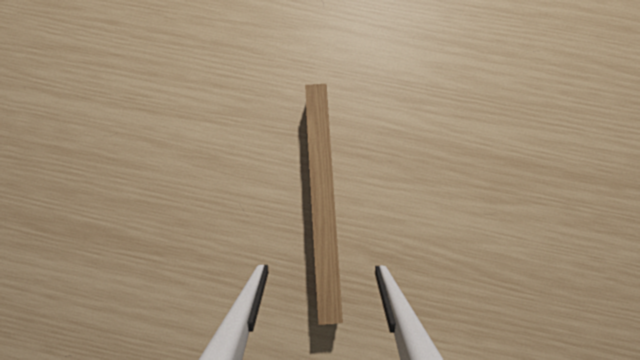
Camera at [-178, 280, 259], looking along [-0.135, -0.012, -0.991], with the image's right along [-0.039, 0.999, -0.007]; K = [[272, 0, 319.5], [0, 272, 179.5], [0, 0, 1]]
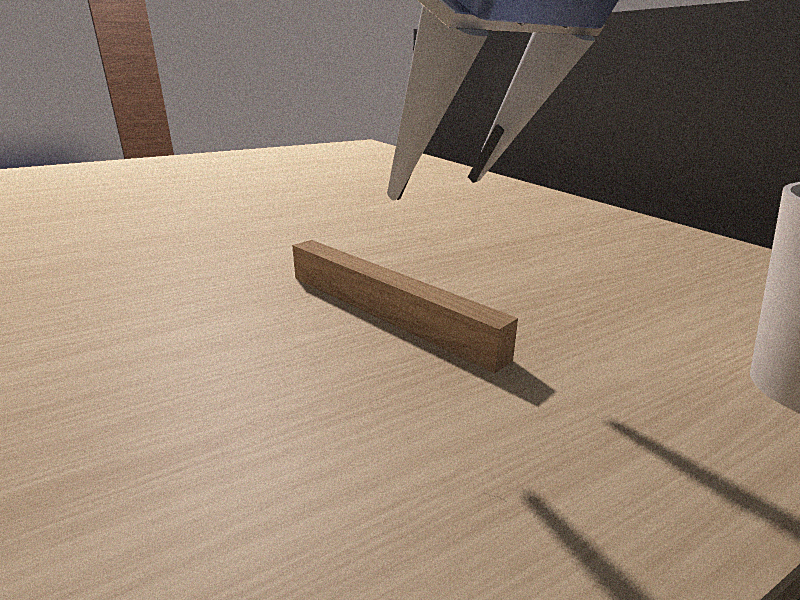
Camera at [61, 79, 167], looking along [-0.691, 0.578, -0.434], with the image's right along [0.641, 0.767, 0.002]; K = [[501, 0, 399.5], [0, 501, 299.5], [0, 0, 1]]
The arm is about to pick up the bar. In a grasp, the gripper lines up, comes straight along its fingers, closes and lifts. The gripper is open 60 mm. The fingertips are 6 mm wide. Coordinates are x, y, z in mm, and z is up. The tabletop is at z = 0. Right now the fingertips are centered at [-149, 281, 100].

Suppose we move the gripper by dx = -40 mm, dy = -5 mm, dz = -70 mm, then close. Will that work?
No.
